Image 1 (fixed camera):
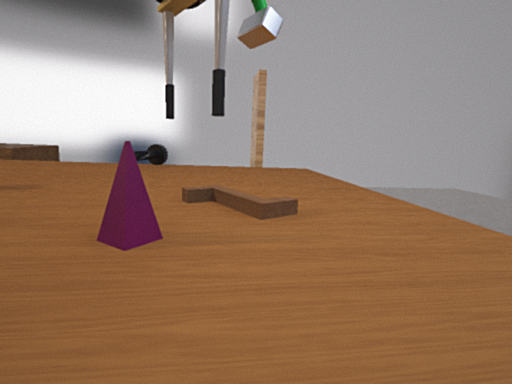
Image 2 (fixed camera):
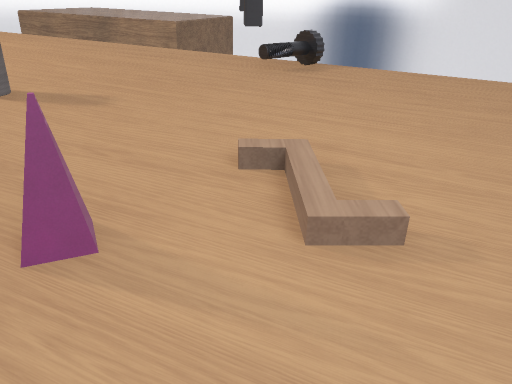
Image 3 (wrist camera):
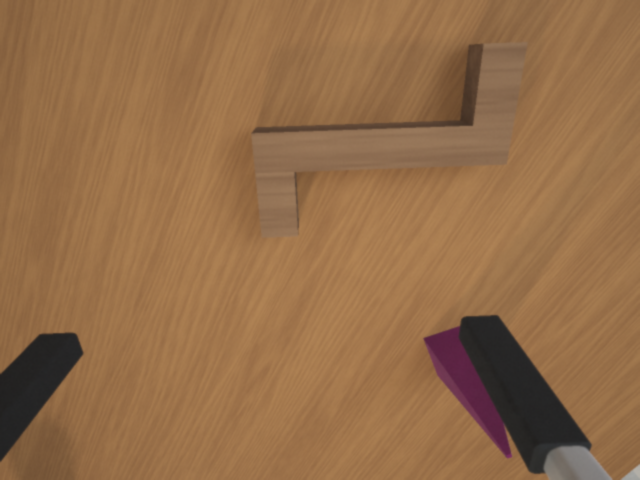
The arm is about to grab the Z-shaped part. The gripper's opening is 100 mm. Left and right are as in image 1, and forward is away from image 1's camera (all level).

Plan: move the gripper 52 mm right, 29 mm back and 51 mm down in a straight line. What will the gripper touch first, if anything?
Nothing
